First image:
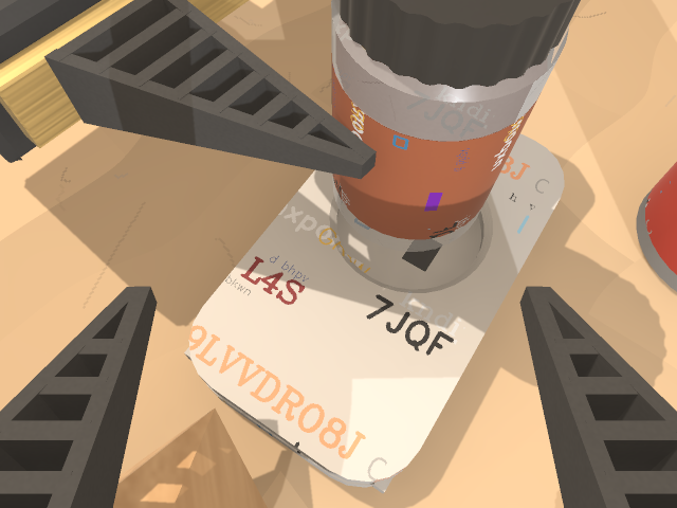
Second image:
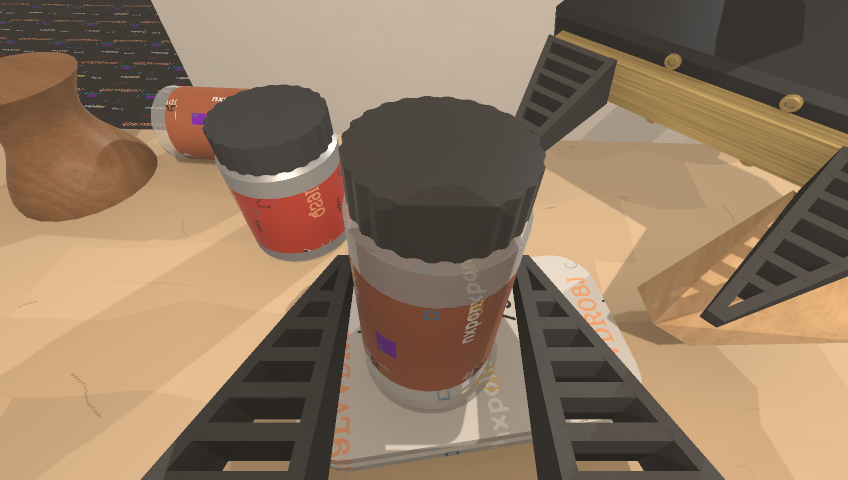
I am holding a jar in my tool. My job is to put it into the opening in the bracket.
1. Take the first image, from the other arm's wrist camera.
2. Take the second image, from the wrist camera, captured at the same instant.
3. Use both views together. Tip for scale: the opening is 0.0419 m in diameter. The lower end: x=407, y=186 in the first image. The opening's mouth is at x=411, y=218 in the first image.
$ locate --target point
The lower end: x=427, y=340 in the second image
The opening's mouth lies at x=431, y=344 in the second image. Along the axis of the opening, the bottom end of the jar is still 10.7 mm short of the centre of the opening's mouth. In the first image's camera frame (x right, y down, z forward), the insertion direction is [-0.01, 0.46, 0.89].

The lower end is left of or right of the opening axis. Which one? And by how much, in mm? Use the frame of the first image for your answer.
Left, 2.8 mm
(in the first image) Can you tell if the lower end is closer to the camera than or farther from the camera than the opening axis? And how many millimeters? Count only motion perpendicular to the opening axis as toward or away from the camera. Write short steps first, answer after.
The first image: lower end at x=407, y=186, opening at x=411, y=218
The second image: lower end at x=427, y=340, opening at x=431, y=344
Let g be the gap along the axis, d the offset away from the first image's camera, and s the offset to the right in the first image
s ≈ -2.8 mm
In the first image it looks 8.1 mm out along the axis: 0.53 g + 0.85 d + 0.01 s = 8.1
In the second image it looks 1.2 mm out along the axis: 0.43 g - 0.4 d + 0.81 s = 1.2
Solving: g = 10.7 mm, d = 2.9 mm
Answer: Farther, 2.9 mm
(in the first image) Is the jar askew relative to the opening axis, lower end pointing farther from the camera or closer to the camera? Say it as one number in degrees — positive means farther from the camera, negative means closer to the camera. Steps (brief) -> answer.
Lower end at x=407, y=186
50 mm back along its center line: x=439, y=48
If it were straight, that would be at x=439, y=35
The difference has a component of 12.5 px closer to the camera
At about 3.82 px/mm, that's 12.5 / 3.82 = 3.3 mm
Its top leans asin(3.3 / 50) = 4° that way, so its lower end points farther from the camera
Answer: 4
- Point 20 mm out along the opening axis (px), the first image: x=420, y=176
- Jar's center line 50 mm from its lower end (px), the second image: x=435, y=232
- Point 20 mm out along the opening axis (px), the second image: x=430, y=315
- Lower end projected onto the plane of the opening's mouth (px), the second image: x=427, y=354
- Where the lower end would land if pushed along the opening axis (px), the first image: x=403, y=207
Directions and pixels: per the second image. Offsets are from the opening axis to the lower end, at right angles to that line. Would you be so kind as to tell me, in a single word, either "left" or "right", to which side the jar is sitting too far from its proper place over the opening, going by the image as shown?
left
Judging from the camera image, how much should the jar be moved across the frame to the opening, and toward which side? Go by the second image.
1.3 mm toward the right
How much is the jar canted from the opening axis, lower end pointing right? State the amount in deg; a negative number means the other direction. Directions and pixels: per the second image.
-3
